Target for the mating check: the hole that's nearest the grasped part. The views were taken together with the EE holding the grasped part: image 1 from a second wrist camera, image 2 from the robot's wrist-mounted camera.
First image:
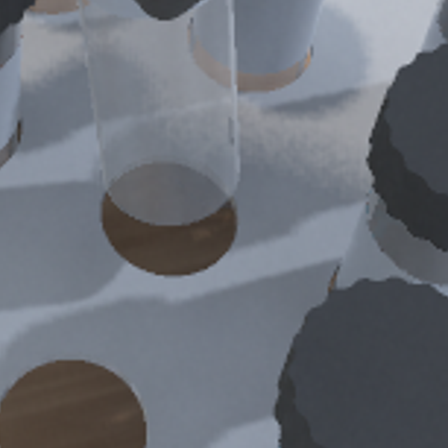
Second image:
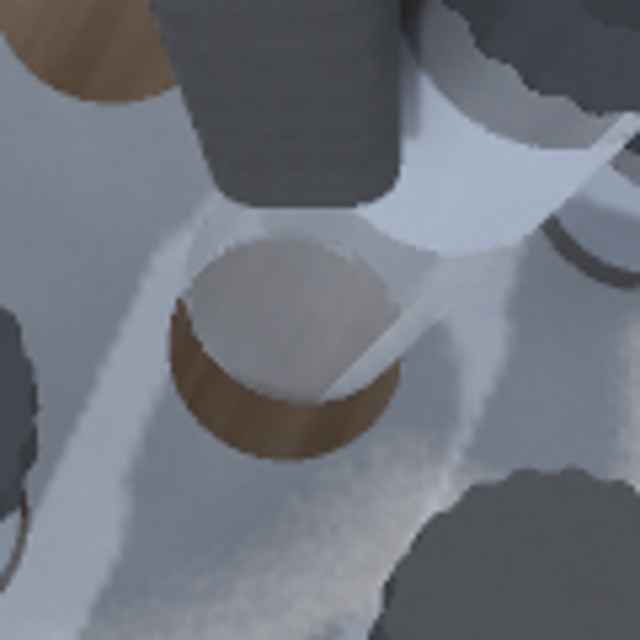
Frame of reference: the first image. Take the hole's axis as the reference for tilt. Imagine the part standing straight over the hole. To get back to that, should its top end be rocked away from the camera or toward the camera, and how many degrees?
Toward the camera, 4 degrees.
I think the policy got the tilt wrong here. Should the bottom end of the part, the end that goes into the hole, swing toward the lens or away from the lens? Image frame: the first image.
away
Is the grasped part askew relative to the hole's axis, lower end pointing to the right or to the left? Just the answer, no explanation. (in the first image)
right
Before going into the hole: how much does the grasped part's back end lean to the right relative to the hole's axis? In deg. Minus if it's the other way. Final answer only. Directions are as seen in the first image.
-10
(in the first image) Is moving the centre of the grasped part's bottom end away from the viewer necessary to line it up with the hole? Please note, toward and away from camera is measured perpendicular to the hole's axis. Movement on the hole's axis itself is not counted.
yes
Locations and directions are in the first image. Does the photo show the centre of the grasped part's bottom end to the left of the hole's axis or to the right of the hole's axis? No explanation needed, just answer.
left
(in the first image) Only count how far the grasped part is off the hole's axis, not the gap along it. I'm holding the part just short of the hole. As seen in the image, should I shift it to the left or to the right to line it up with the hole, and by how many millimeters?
To the right, 1 mm
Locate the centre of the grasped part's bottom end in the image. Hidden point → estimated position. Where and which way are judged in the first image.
[171, 174]
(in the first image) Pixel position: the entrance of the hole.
[169, 213]
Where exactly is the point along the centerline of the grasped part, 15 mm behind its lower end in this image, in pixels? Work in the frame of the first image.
[163, 88]
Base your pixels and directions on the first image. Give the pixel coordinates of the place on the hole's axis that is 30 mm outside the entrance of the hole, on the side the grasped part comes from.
[198, 68]
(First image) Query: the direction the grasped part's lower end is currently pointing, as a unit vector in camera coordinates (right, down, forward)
[0.09, 0.72, 0.69]
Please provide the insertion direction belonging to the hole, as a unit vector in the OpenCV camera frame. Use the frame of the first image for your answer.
[-0.07, 0.64, 0.77]
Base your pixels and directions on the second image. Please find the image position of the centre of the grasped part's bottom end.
[295, 294]
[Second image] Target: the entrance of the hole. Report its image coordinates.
[286, 345]
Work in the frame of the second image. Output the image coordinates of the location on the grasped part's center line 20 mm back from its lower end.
[377, 199]
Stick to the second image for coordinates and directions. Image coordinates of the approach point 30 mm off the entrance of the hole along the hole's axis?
[317, 228]
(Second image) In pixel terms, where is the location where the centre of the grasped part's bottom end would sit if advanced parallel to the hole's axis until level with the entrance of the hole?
[286, 330]
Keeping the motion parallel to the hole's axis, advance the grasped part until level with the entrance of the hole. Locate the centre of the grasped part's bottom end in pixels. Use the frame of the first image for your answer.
[162, 219]
